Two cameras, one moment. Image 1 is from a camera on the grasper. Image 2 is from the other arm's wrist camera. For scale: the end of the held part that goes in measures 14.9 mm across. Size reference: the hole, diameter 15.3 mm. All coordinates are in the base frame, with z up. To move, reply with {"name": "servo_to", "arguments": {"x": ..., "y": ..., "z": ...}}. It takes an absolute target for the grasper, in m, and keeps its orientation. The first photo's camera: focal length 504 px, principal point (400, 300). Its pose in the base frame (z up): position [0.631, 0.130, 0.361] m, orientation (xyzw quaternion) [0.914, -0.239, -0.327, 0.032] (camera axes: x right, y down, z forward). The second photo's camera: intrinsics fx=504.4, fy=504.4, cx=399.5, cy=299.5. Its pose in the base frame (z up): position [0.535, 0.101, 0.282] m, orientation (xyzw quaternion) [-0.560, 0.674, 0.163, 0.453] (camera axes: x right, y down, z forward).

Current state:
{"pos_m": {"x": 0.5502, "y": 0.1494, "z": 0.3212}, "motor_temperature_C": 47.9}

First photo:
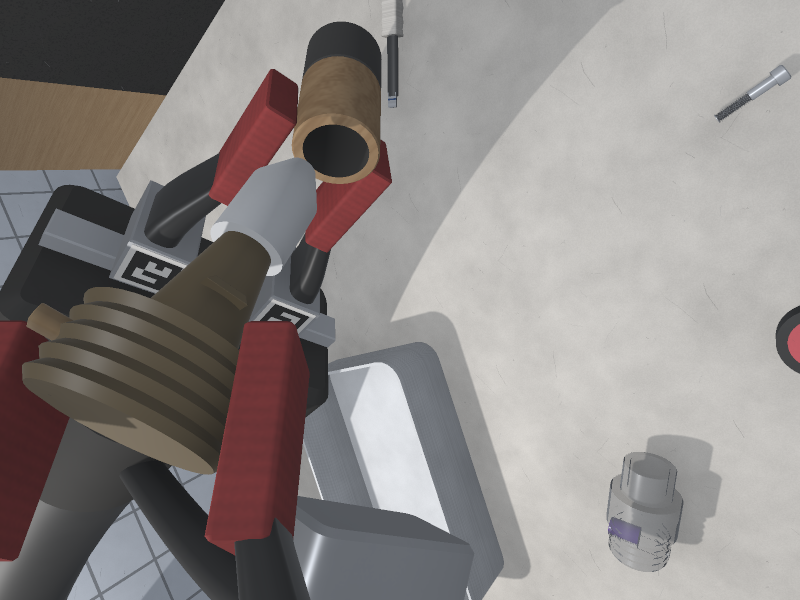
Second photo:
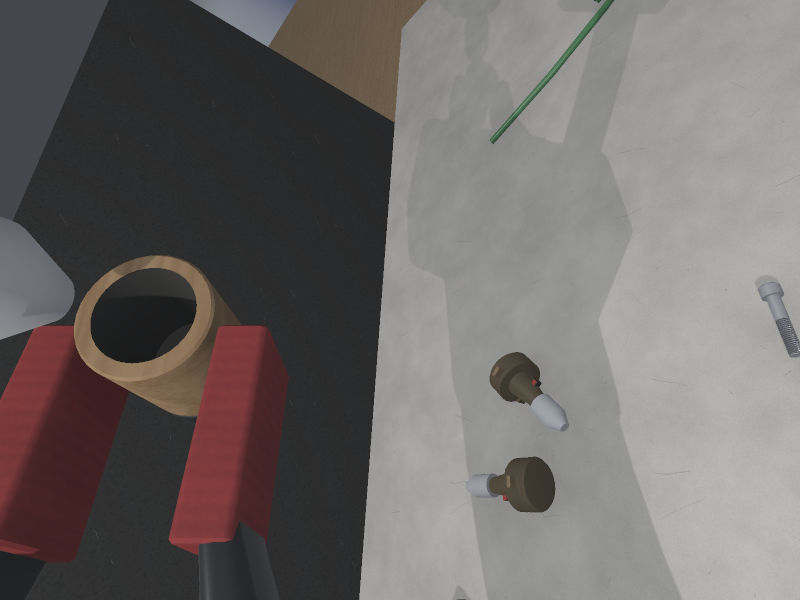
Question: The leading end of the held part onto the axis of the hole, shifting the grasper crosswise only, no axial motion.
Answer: {"name": "servo_to", "arguments": {"x": 0.5523, "y": 0.1452, "z": 0.3158}}
